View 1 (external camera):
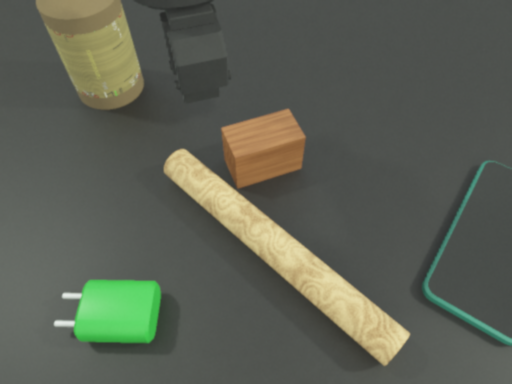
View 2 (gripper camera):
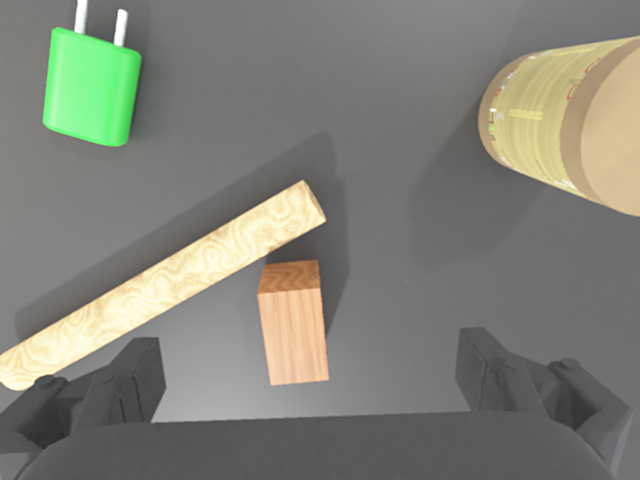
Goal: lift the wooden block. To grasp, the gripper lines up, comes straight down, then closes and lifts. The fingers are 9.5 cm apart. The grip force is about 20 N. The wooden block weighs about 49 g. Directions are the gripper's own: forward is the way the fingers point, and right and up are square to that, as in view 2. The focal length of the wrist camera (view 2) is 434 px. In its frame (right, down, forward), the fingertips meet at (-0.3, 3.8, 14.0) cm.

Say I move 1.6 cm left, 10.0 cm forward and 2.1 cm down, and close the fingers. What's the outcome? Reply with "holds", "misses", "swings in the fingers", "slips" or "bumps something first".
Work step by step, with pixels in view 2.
Open fingertips: (194, 288) and (365, 283)
Their height above the table: 3.3 cm
Way in: clear.
The fingers overlap it by 0.8 cm from their tips.
Width at the pads: 3.4 cm
Once gripped, the pads press on it about 5° from head-on.
Weight: about 49 g
Center of mass: (295, 320), 2.6 cm horizontally from the middle of where it's gripped
The pads can hold that.
Answer: holds
